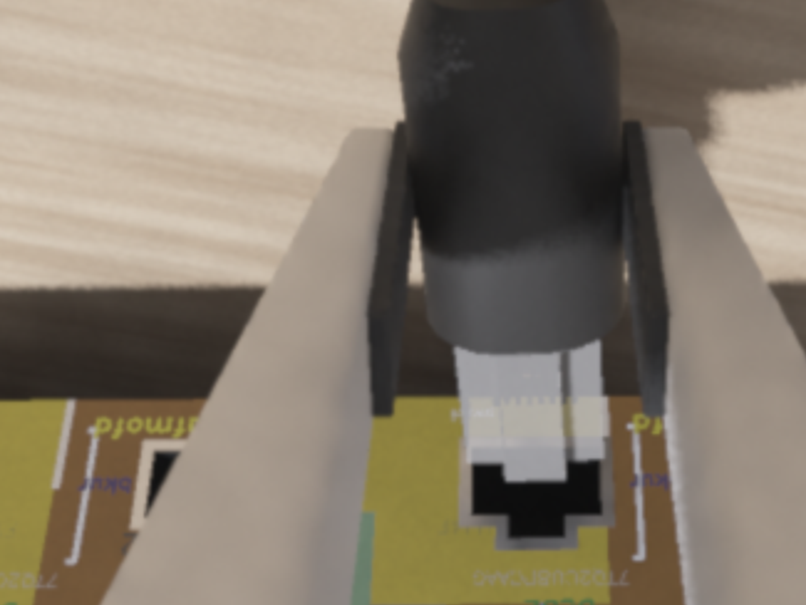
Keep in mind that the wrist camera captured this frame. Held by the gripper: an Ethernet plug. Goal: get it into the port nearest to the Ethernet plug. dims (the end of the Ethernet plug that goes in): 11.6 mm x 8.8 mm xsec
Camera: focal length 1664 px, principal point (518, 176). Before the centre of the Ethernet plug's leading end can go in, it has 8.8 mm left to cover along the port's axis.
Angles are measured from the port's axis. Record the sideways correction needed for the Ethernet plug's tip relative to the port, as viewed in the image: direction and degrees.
Left, 2.4°
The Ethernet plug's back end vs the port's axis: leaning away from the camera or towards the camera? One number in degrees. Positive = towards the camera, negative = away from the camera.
-17.1
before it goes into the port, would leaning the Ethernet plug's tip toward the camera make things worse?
yes
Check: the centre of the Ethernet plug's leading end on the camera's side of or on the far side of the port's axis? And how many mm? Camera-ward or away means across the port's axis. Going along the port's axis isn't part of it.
0.0 mm
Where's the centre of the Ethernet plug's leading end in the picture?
(535, 435)
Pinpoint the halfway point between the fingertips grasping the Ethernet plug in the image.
(518, 165)
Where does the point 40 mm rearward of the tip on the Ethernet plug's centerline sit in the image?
(507, 39)
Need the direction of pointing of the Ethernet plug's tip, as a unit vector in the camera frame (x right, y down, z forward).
[0.06, 0.81, 0.59]
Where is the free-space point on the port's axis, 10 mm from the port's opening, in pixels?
(535, 428)
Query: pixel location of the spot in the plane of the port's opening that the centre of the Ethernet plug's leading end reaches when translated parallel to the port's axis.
(536, 481)
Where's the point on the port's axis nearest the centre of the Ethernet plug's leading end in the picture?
(535, 434)
